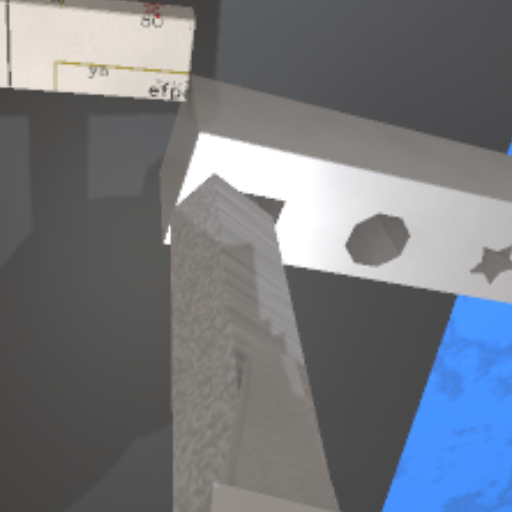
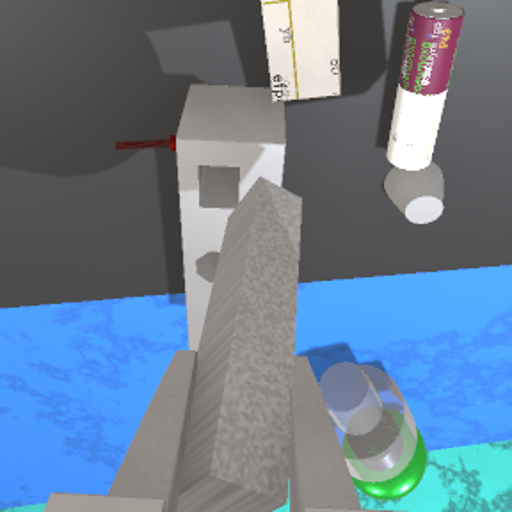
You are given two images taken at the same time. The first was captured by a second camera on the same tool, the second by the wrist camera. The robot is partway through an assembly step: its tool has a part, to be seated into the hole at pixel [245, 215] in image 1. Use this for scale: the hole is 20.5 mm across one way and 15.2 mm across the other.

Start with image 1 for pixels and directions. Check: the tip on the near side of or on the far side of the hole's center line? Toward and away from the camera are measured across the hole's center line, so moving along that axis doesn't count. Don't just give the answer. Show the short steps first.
Image 1: tip at [222, 213], hole at [245, 215]
Image 2: tip at [264, 208], hole at [219, 188]
Let g be the gap along the axis, d the offset away from image 1's camera, and s the offset to the right in image 1
s ≈ -5.9 mm
In image 1 it looks -1.7 mm out along the axis: 0.59 g + 0.81 d + 0.02 s = -1.7
In image 2 it looks 14.7 mm across the axis (right is positive): -0.83 d + 0.56 s = 14.7
Solving: g = 27.1 mm, d = -21.7 mm
Answer: near side

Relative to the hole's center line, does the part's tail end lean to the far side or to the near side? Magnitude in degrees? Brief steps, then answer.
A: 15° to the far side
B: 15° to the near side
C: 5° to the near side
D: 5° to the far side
If it were straight, the part would be seen about 35° from end-on
It's seen about 40° from end-on
Its tail end leans 40 - 35 = 5° to the far side, so its tip points to the near side
Answer: D

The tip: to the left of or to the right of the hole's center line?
left

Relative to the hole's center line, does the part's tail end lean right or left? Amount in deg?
3° left

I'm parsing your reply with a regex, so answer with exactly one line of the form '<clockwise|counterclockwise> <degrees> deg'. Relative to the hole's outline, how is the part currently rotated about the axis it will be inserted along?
clockwise 27 deg

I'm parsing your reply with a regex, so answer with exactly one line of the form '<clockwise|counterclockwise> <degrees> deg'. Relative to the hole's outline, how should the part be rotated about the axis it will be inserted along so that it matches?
counterclockwise 27 deg

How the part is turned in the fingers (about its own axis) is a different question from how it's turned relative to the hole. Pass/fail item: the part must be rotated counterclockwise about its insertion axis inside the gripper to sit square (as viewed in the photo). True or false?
True

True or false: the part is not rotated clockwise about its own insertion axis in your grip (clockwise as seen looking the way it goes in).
False
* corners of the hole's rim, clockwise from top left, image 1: [220, 187], [285, 200], [269, 241], [205, 229]
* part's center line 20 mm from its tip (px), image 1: [229, 272]
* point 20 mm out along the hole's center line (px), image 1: [255, 257]
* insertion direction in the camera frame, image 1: [-0.15, -0.48, 0.86]
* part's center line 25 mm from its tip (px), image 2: [255, 268]
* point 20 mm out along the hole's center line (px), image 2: [214, 225]
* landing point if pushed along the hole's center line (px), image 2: [264, 157]
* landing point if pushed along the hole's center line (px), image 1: [211, 158]
